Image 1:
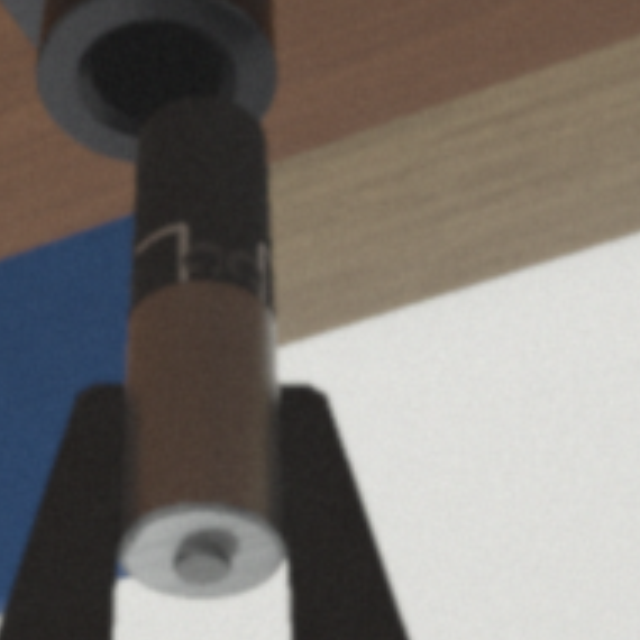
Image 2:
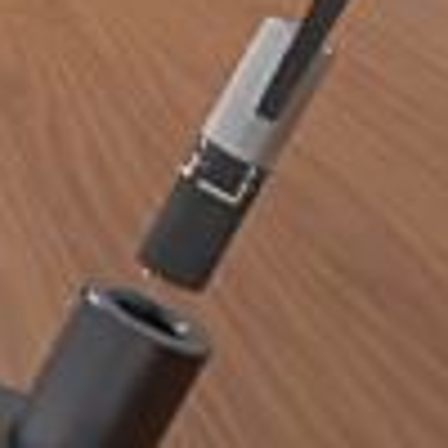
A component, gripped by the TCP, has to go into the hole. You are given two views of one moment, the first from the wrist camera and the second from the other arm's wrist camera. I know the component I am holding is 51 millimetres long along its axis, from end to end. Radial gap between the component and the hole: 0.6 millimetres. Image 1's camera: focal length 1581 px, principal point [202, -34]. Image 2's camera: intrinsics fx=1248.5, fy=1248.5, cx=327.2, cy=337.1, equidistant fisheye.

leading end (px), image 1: [202, 143]
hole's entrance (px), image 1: [156, 81]
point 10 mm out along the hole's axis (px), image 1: [154, 142]
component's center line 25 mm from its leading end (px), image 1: [202, 323]
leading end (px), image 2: [168, 274]
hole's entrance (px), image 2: [150, 314]
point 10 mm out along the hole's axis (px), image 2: [175, 268]
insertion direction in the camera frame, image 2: [-0.50, 0.84, 0.21]
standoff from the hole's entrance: 0.0096 m
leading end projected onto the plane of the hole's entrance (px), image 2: [144, 319]
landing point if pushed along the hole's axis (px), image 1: [202, 84]
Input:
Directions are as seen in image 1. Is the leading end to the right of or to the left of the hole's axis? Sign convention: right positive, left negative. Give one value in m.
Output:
0.0052
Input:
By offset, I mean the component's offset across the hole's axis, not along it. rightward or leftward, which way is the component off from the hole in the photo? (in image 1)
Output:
rightward
